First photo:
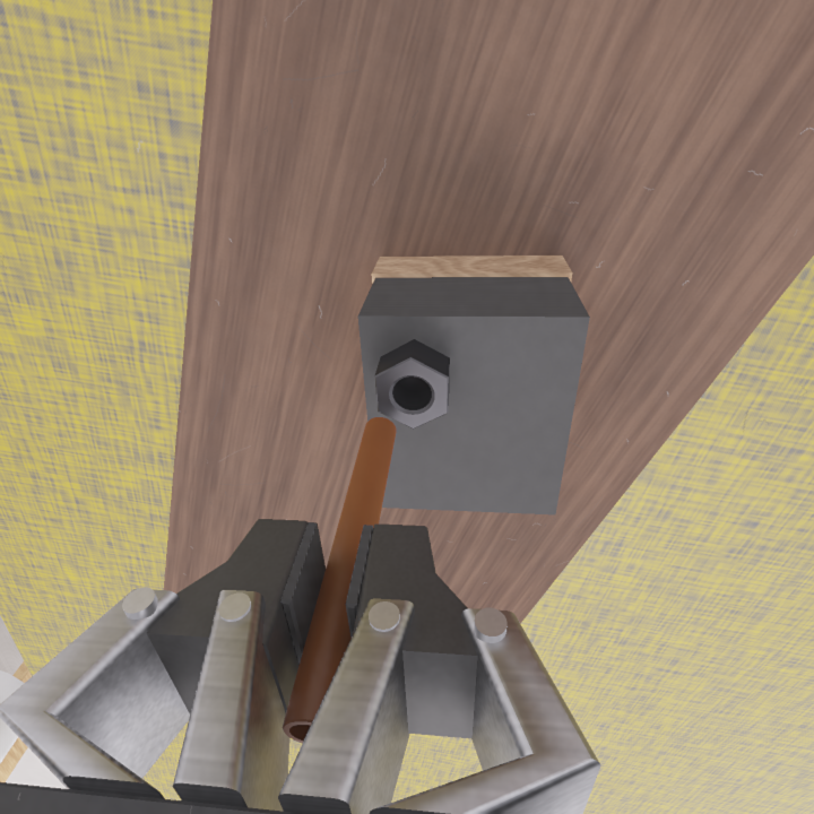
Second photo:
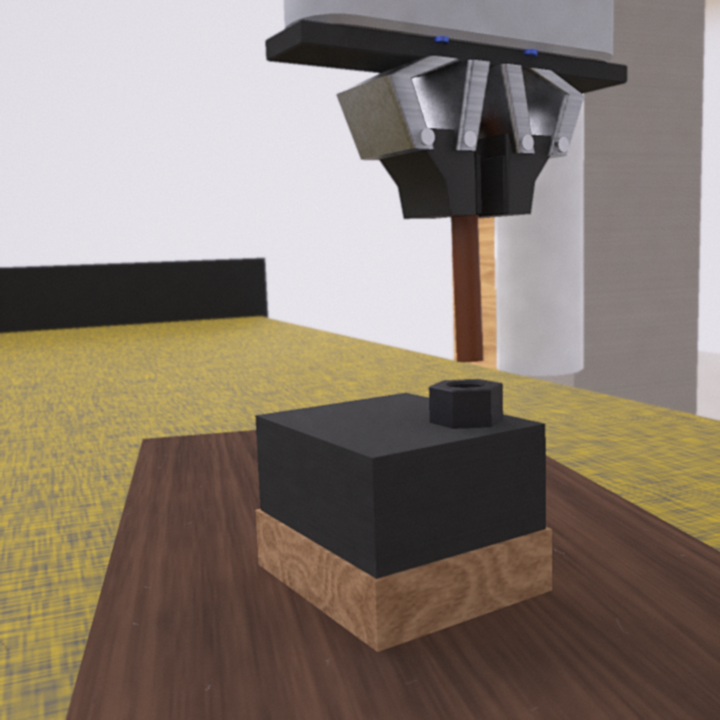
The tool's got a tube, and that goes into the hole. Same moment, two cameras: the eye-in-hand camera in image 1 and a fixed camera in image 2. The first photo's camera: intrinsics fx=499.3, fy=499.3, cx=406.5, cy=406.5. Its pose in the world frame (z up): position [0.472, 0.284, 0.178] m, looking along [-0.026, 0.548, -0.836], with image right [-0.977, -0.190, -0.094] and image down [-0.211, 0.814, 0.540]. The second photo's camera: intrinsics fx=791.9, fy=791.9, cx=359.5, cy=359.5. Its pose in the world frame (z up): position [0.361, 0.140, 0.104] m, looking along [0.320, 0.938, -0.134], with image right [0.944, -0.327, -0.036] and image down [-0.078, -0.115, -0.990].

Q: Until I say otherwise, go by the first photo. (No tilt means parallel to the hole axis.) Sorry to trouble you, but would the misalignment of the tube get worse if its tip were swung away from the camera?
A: No

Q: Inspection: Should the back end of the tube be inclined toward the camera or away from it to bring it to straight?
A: The back end should be inclined 3° toward the camera.

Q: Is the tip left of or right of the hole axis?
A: Left

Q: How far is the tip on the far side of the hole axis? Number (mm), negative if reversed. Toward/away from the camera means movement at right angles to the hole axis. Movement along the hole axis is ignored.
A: 9.2

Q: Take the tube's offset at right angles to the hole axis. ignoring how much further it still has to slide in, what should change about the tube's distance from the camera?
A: make it closer
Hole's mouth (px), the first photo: [411, 395]
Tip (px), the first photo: [380, 429]
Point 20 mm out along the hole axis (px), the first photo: [404, 439]
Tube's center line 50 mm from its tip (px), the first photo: [343, 591]
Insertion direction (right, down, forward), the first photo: [0.09, -0.54, 0.84]
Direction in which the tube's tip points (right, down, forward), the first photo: [0.10, -0.58, 0.81]
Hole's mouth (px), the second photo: [465, 384]
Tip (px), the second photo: [470, 360]
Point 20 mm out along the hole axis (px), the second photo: [464, 318]
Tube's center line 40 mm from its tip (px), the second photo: [465, 233]
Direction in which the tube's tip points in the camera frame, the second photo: [0.05, 0.99, 0.09]
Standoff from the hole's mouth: 5.6 mm
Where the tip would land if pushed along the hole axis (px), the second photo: [470, 378]
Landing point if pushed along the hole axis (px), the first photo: [383, 418]
